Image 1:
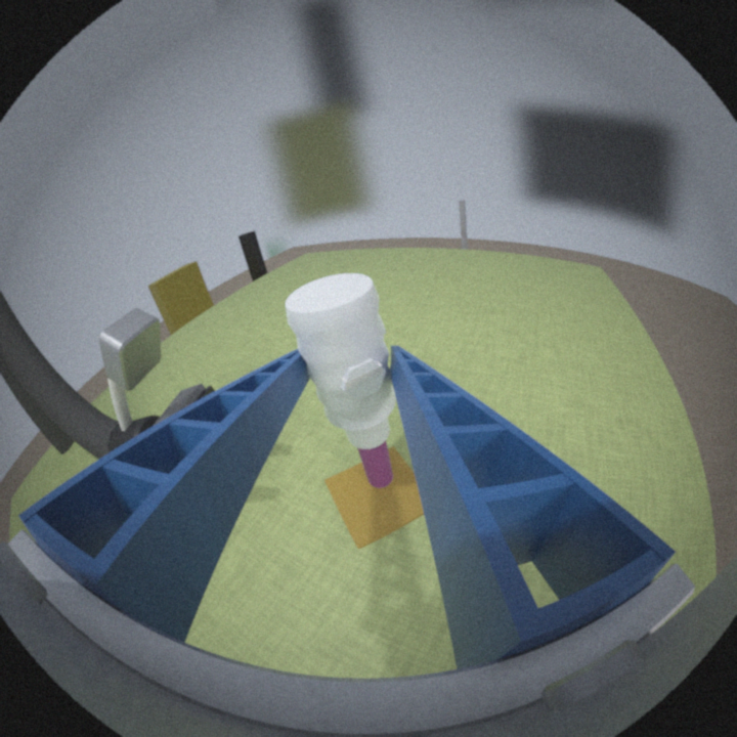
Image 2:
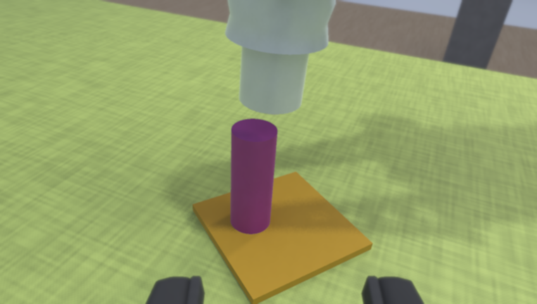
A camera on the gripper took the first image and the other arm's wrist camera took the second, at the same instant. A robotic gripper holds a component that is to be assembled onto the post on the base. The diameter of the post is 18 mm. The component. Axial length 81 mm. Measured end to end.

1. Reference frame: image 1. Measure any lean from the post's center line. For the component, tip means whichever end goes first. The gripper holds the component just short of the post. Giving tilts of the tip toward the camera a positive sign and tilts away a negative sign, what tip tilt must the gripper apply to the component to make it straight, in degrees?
+2°
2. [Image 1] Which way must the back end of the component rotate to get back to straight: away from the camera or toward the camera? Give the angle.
Away from the camera, 2°
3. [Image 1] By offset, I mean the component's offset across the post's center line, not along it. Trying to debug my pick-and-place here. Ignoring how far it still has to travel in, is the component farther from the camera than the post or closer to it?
Closer
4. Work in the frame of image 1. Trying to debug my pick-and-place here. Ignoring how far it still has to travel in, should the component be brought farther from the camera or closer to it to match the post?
Farther
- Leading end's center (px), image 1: (368, 431)
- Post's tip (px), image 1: (369, 437)
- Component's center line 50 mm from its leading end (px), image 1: (346, 358)
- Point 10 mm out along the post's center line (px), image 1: (367, 426)
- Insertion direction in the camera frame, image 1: [0.16, 0.78, 0.60]
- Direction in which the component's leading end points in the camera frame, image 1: [0.18, 0.76, 0.62]
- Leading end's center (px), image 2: (270, 99)
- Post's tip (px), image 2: (254, 129)
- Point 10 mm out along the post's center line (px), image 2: (255, 106)
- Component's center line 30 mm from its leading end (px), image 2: (278, 17)
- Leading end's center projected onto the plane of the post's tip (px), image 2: (268, 128)
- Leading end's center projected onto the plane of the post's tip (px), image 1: (371, 444)
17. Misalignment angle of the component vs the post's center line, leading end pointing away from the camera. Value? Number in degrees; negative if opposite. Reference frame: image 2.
+1
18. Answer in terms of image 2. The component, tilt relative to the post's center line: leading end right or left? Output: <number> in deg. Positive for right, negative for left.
-2
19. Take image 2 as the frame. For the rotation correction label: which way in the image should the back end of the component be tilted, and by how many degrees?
Left, 2°
